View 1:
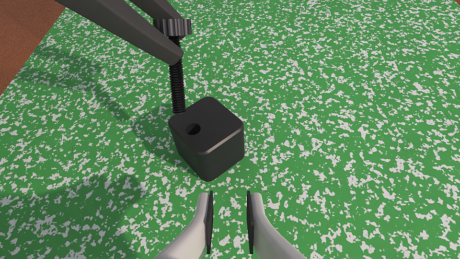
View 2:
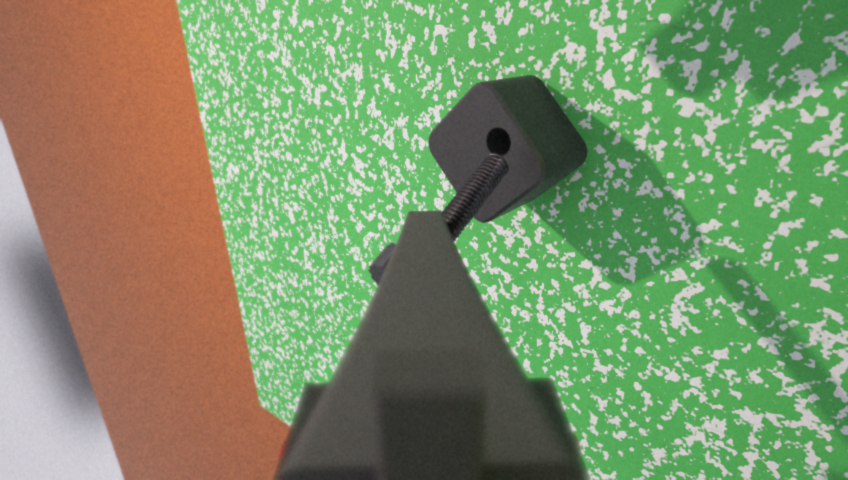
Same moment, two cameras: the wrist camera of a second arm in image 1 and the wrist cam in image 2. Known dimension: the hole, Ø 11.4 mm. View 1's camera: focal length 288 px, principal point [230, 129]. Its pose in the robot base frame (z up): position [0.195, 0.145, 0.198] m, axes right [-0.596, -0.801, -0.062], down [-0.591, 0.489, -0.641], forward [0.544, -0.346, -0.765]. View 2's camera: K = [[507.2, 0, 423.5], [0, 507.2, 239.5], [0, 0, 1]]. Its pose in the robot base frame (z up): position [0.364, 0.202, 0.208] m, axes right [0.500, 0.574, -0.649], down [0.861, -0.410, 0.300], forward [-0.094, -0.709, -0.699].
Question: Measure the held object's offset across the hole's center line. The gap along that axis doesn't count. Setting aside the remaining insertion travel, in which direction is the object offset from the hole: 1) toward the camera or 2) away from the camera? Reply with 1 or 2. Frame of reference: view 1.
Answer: 2
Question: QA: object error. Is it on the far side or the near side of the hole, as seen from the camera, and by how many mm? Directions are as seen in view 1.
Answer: Far side, 7.1 mm
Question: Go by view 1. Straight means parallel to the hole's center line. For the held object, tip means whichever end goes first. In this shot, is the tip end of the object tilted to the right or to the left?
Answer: It's tilted to the left.
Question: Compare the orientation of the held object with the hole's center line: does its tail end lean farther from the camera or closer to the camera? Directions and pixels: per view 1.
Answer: farther
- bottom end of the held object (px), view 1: [179, 112]
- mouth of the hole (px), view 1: [193, 129]
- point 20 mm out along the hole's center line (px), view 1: [188, 110]
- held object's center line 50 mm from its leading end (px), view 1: [173, 39]
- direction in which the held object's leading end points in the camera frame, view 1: [0.01, 0.94, 0.35]
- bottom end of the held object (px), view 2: [497, 163]
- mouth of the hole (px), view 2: [498, 142]
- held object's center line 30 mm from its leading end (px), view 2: [453, 219]
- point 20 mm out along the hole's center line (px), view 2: [468, 151]
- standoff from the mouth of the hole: 13.1 mm
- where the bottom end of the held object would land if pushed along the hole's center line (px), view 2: [516, 156]
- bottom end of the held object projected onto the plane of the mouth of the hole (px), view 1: [182, 124]
